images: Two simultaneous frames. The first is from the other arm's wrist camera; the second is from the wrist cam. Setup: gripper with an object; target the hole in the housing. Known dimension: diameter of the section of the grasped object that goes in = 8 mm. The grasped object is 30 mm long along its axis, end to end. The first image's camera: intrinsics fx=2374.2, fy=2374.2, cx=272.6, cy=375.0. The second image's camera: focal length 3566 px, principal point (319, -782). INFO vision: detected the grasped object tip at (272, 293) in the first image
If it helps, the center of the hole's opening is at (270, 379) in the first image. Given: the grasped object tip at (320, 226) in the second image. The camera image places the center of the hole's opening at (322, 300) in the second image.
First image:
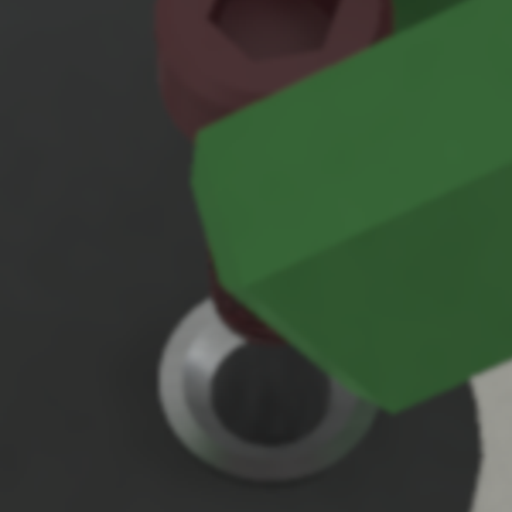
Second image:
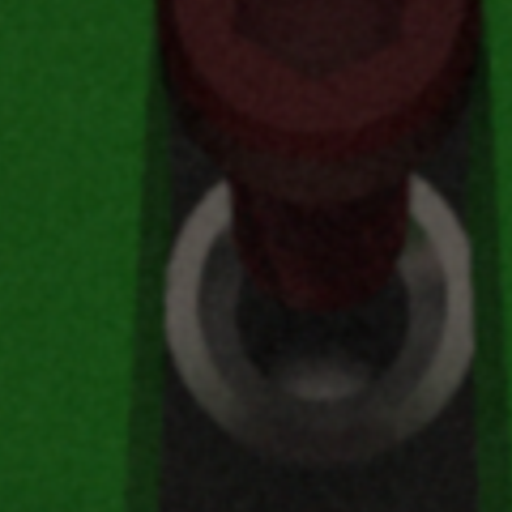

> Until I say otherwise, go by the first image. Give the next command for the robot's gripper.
It's lined up and straight, so push it straight in.

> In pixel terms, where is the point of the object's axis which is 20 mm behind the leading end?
(273, 117)

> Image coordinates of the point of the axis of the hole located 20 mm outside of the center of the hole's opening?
(272, 226)

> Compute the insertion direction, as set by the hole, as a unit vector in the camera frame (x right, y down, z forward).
[-0.01, 0.46, 0.89]

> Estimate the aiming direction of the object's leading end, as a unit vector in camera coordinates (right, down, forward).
[-0.01, 0.46, 0.89]

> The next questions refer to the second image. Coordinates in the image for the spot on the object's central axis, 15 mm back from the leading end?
(319, 119)

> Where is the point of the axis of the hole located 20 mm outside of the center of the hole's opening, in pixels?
(323, 172)

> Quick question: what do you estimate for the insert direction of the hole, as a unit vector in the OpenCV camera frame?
[0.00, 0.53, 0.85]

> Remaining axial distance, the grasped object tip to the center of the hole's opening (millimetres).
12 mm

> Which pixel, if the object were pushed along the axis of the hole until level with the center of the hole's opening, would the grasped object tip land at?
(320, 299)

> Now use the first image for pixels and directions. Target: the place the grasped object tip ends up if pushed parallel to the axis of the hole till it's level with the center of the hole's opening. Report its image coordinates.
(270, 381)
